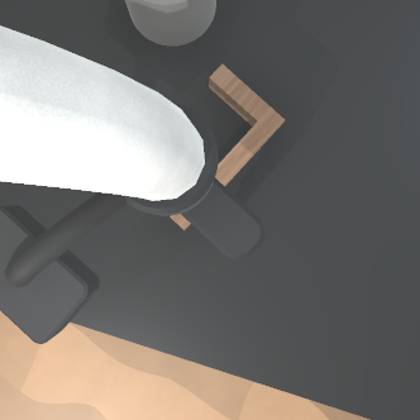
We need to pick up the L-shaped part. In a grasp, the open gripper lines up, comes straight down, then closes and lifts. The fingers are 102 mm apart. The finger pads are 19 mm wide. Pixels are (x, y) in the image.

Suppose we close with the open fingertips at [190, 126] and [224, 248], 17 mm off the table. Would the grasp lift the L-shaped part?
Yes.
